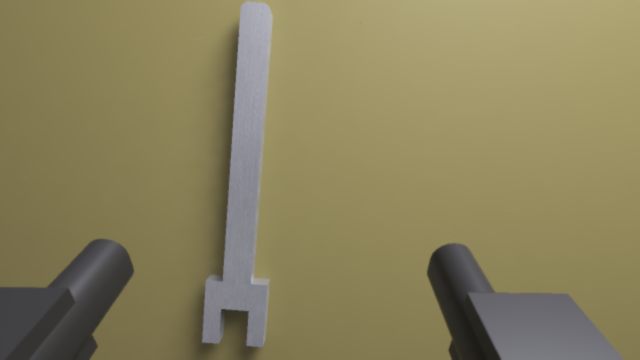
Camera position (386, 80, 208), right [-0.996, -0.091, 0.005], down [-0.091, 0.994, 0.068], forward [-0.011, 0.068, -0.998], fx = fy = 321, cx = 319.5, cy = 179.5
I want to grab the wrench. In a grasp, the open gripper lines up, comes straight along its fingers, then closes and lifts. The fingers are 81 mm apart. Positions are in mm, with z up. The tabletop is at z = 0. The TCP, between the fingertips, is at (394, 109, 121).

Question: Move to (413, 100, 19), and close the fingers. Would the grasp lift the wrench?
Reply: No

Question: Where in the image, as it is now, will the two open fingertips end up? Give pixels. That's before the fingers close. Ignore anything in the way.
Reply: (200, 186) and (338, 188)

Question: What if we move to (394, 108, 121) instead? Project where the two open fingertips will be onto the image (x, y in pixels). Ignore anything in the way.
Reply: (132, 254) and (428, 257)

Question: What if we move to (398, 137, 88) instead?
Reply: (167, 301) and (378, 303)

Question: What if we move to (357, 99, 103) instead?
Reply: (276, 221) and (521, 224)

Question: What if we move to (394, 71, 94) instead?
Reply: (182, 127) and (414, 130)

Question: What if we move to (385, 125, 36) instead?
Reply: (237, 238) and (386, 240)

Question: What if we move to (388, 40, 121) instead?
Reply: (167, 0) and (478, 5)

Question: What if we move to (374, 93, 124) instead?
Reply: (203, 207) and (509, 211)

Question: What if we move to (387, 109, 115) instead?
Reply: (168, 254) and (443, 257)
